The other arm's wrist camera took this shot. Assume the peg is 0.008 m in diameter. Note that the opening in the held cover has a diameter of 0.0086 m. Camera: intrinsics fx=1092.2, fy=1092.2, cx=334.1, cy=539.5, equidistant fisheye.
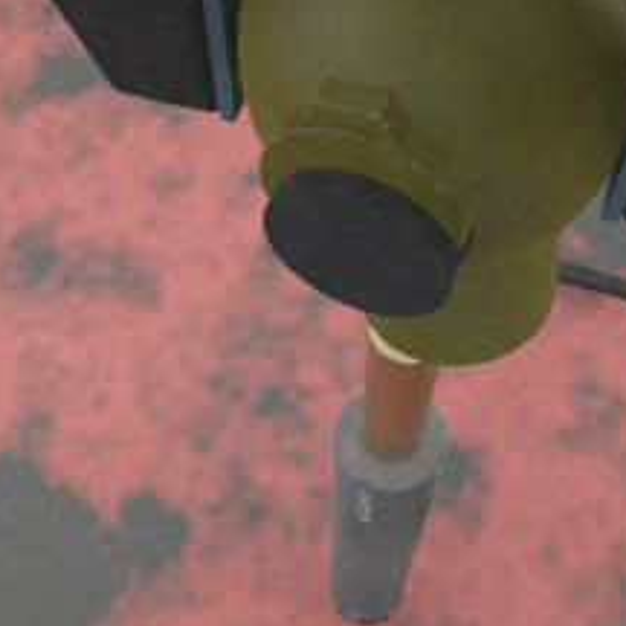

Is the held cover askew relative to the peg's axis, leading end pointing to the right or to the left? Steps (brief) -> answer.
Leading end at (456, 284)
20 mm back along its center line: (442, 87)
If it were straight, that would be at (494, 118)
The difference has a component of 56.4 px to the left
At about 17.64 px/mm, that's 56.4 / 17.64 = 3.2 mm
Its top leans asin(3.2 / 20) = 9° that way, so its leading end points to the right
Answer: right
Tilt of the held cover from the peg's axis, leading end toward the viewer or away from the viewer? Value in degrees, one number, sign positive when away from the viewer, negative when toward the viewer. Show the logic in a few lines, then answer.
Leading end at (456, 284)
20 mm back along its center line: (442, 87)
If it were straight, that would be at (494, 118)
The difference has a component of 24.5 px away from the viewer
At about 13.39 px/mm, that's 24.5 / 13.39 = 1.8 mm
Its top leans asin(1.8 / 20) = 5° that way, so its leading end points toward the viewer
Answer: -5
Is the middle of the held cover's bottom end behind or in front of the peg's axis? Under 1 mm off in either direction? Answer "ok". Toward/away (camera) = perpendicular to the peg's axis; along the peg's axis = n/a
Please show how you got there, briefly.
Leading end at (456, 284), peg at (408, 327)
Gap along the axis ≈ 30.0 mm
Pushed straight on, it lands at (423, 430)
Its miss has a component of 98.3 px toward the viewer
Scale that way ≈ 9.16 px/mm
Offset = 98.3 / 9.16 = 10.7 mm
Answer: in front
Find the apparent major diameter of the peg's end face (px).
78 px
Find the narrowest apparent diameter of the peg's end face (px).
69 px
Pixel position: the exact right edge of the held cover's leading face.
(555, 294)
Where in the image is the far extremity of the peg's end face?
(415, 294)
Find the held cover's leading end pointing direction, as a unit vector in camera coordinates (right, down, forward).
[0.13, 0.37, 0.92]
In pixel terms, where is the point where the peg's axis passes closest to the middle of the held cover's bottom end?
(434, 157)
